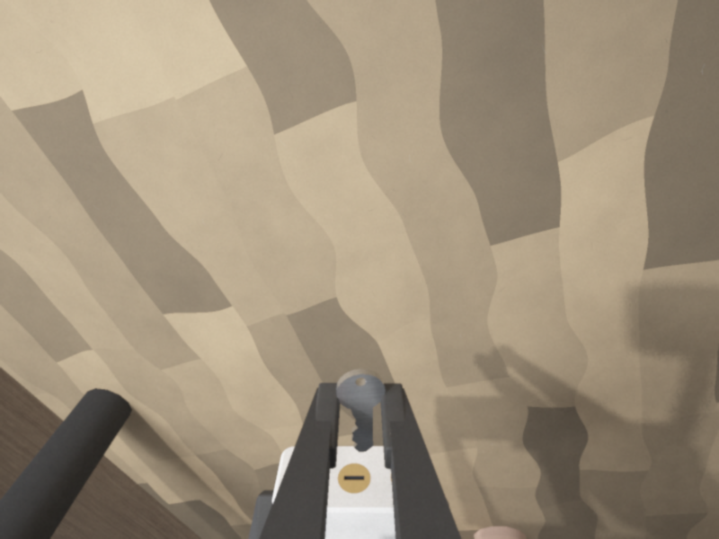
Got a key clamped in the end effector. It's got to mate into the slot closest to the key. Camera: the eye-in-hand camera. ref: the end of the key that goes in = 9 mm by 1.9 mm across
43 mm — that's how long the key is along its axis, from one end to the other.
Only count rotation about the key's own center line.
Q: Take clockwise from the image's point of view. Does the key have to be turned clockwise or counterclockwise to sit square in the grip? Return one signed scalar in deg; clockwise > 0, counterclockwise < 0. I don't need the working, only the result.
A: 6
